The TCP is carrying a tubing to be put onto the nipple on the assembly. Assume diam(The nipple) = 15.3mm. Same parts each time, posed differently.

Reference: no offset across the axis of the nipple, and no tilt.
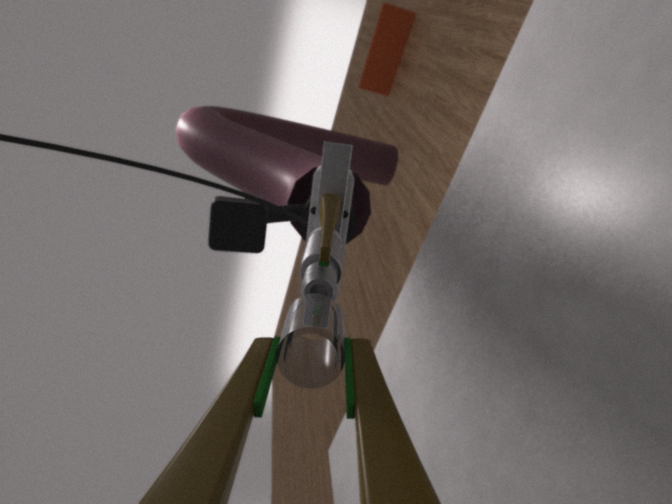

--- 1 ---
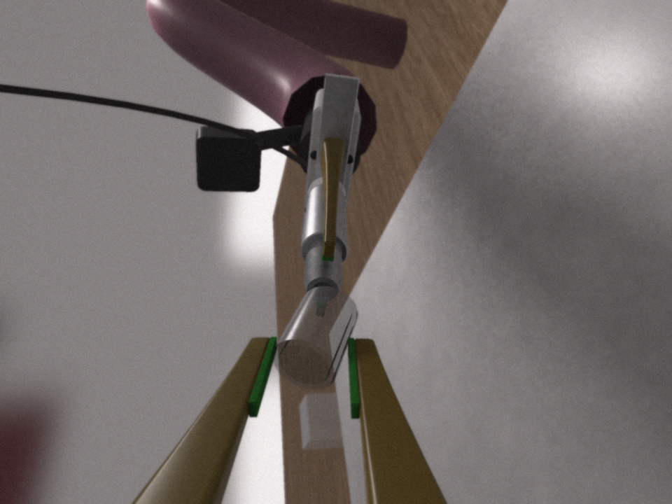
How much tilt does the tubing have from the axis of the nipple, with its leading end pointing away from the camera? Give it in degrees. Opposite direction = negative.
1
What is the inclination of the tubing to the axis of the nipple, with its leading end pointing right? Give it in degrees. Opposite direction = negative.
16
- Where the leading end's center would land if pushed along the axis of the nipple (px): [330, 285]

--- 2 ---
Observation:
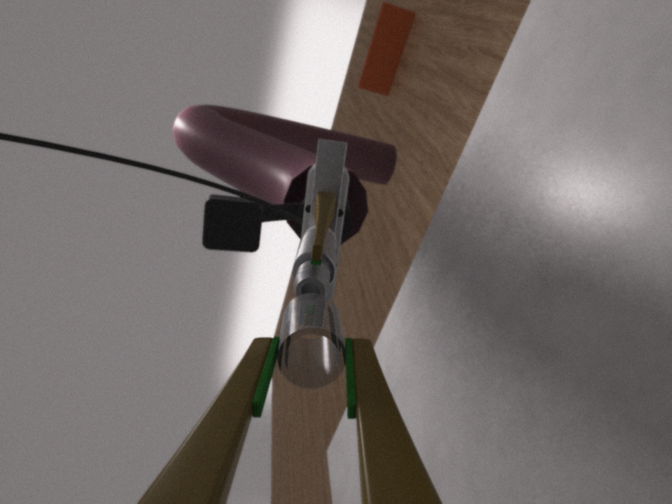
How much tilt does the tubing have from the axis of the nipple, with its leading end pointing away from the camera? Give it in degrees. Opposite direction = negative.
0
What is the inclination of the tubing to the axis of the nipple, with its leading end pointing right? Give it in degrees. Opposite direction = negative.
-4
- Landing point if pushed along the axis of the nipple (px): [314, 294]

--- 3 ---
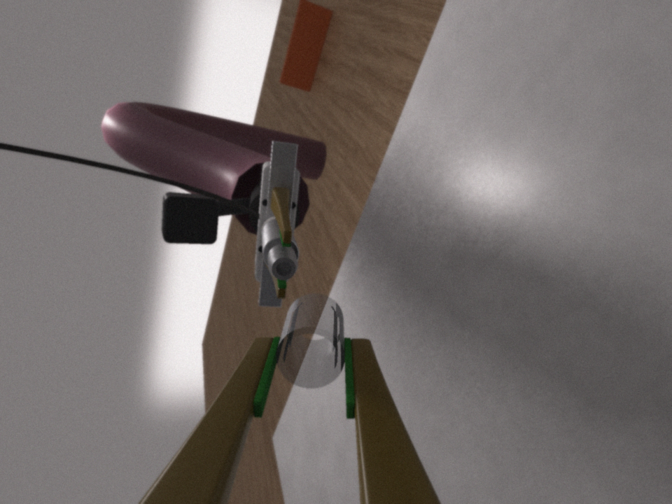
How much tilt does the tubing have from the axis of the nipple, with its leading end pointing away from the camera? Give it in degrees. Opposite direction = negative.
3
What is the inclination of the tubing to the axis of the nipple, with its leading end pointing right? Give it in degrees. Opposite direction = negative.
10
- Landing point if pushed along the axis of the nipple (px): [298, 264]

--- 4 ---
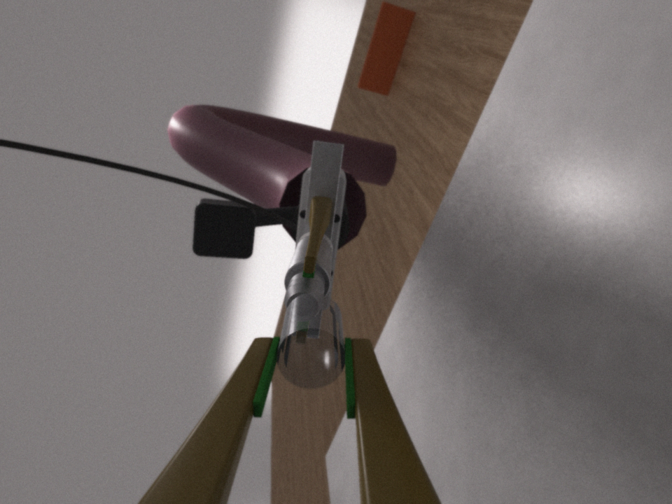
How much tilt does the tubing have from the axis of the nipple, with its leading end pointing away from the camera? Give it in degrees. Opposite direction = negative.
-1
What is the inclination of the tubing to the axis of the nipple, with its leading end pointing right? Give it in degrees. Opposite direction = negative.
-2
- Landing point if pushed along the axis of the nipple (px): [314, 307]

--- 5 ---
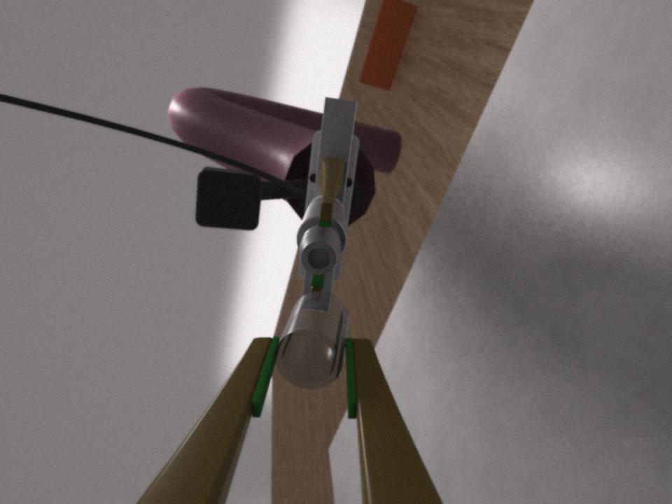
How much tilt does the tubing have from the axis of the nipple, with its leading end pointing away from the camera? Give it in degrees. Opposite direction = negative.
-4
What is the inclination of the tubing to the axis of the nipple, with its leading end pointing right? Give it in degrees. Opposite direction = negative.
5
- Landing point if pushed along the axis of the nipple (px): [321, 315]

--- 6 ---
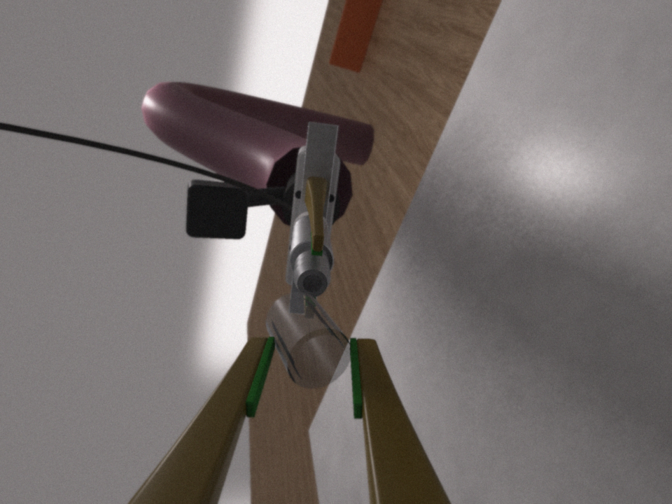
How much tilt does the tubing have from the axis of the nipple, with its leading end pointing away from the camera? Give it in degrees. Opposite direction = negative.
-1
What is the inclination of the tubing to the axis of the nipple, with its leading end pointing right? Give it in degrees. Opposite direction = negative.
-18
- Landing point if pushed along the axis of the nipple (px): [295, 293]

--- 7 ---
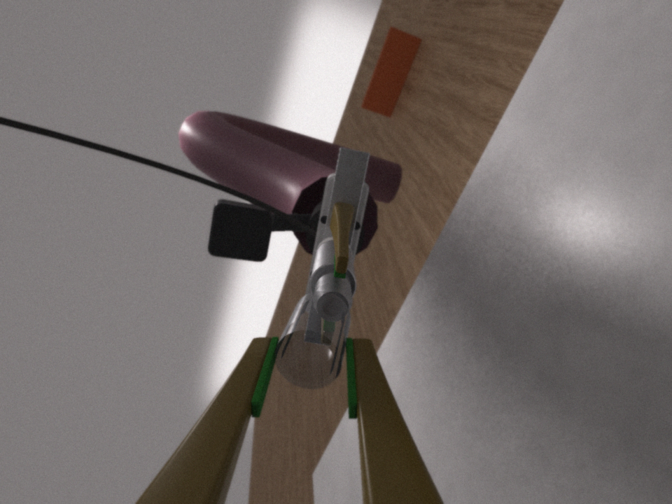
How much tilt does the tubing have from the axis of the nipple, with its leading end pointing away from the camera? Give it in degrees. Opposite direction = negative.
-7
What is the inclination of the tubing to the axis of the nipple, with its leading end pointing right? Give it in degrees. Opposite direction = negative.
7
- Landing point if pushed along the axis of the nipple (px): [323, 307]
